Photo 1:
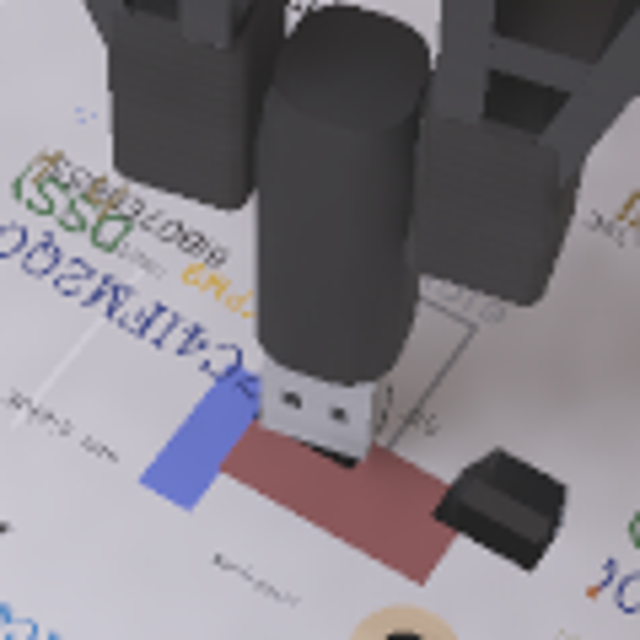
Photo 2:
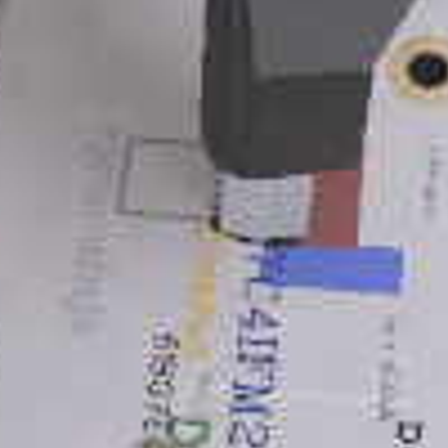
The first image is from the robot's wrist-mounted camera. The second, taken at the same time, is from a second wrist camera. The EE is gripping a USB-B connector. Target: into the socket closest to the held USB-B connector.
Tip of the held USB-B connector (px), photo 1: x=330, y=403
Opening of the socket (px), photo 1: x=329, y=405
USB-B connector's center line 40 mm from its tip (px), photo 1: x=352, y=79
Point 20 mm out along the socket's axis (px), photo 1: x=346, y=249
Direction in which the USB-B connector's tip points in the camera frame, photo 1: [-0.07, 0.51, 0.86]
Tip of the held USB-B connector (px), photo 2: x=257, y=200
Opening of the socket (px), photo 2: x=257, y=202
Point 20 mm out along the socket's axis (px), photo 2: x=256, y=77
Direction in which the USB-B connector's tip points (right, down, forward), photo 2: [-0.09, 0.53, 0.84]
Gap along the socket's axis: 0.3 mm
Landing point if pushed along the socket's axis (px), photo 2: x=257, y=202
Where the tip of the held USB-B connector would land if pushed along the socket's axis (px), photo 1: x=330, y=405
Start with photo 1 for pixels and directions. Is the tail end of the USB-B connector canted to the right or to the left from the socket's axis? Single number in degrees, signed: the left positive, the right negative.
1
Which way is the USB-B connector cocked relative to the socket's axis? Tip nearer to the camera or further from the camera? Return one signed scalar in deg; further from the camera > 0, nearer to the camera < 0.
3
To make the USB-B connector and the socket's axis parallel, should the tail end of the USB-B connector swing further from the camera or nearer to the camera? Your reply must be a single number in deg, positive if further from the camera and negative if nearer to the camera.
3
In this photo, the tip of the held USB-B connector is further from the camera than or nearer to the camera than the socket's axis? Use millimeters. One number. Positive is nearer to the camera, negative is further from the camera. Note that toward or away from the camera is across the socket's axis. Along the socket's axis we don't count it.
0.0
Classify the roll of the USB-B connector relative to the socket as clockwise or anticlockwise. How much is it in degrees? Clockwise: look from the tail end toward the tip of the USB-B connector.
Anticlockwise, 12°
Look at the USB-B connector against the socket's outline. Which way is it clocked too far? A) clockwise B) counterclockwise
B
